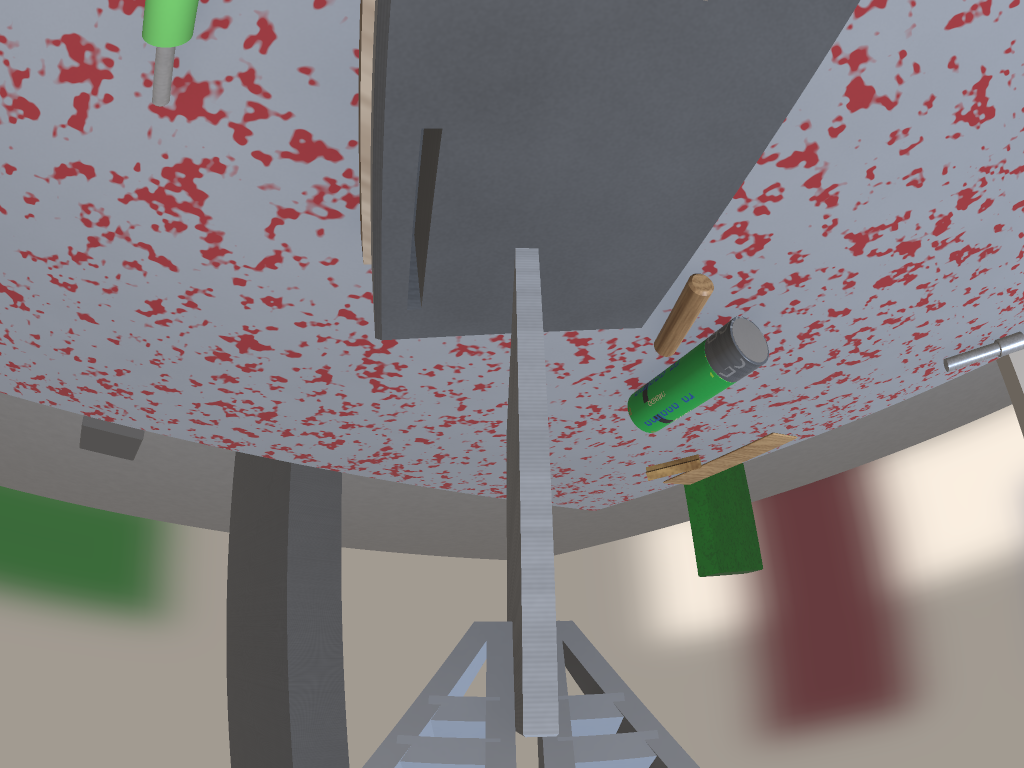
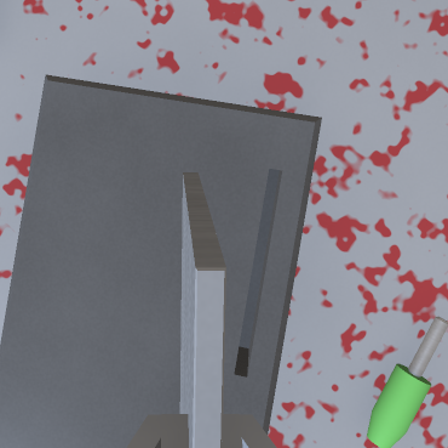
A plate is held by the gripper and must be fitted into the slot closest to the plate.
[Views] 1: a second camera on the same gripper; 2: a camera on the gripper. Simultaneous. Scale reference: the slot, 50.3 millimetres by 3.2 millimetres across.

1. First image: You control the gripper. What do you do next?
Swing the plate's back end 9° right and 9° away from the camera, pivoting on its leading end. Turn it 9° clockwise, as seen from its back end. Move the plate 13 mm left. Then push it straight in.
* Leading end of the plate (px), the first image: (518, 363)
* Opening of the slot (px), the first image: (420, 235)
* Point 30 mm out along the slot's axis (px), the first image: (437, 381)
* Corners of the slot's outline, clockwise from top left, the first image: (421, 128), (442, 128), (421, 309), (407, 310)
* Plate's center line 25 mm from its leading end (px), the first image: (521, 513)
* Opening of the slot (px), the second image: (258, 272)
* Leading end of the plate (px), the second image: (188, 300)
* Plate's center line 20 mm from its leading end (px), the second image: (192, 349)
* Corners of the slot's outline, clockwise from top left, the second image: (269, 168), (282, 170), (247, 377), (234, 374)
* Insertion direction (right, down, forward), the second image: [0.14, 0.02, 0.99]
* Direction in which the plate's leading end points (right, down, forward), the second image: [-0.02, -0.14, 0.99]
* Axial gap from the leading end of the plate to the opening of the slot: 29 mm
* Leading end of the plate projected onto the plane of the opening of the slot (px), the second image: (203, 272)
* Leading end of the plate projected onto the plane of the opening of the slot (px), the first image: (491, 225)
